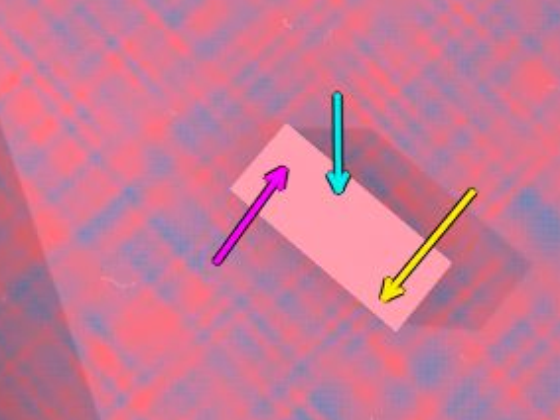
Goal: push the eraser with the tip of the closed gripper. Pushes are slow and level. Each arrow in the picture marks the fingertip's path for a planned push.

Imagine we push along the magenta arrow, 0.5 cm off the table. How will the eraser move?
It slides, and turns clockwise by about 25° (seen from above).
